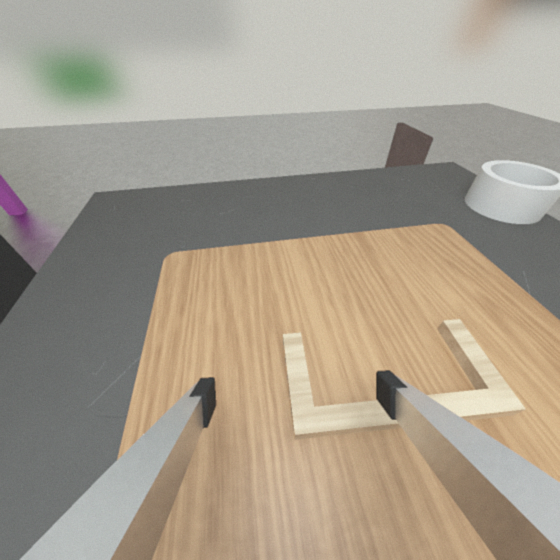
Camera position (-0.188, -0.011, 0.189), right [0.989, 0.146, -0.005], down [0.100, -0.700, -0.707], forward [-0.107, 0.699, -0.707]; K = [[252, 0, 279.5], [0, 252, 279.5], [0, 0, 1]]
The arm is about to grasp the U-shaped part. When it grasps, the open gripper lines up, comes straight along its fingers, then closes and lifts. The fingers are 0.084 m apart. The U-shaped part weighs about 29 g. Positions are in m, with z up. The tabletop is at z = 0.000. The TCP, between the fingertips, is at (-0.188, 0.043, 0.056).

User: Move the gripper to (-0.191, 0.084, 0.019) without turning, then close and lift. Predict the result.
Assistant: A finger catches its edge, and pushes it aside.
